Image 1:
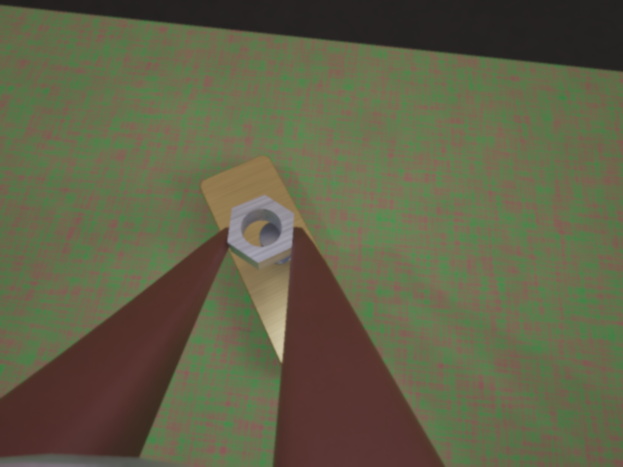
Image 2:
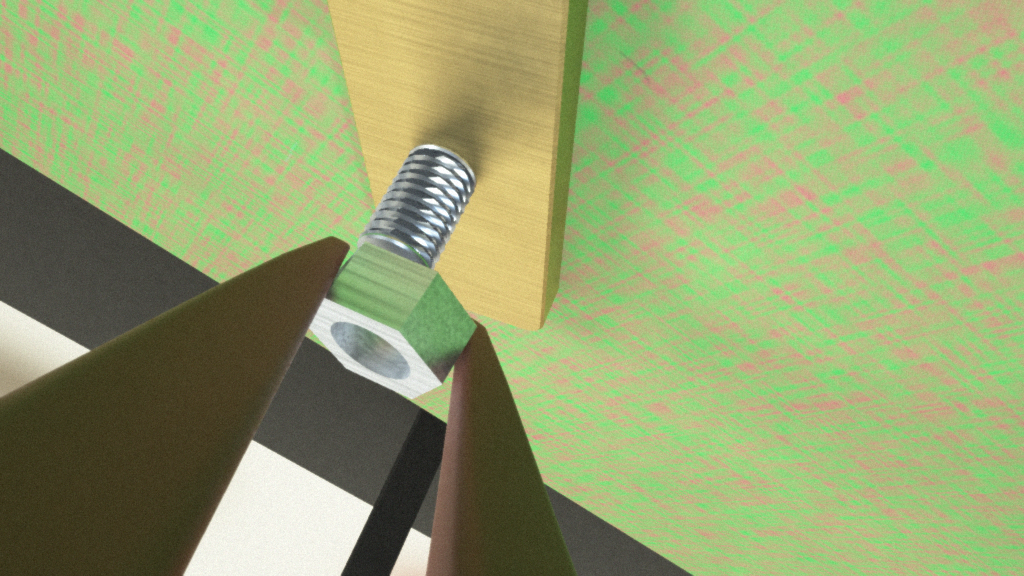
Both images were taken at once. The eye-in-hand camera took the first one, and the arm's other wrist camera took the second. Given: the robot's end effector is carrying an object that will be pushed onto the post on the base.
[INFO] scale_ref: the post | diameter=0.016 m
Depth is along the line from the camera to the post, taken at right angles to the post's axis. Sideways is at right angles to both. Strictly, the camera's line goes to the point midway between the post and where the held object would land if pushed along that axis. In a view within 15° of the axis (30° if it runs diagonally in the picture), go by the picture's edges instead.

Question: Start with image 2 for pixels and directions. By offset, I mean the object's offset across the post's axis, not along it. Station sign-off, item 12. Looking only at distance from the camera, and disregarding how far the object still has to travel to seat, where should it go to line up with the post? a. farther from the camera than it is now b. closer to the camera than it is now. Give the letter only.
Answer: a
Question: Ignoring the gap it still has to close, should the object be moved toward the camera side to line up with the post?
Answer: No
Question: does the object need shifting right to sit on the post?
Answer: no
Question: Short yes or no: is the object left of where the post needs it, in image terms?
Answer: No
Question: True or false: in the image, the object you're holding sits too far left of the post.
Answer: False
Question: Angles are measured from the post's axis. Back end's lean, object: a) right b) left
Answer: b
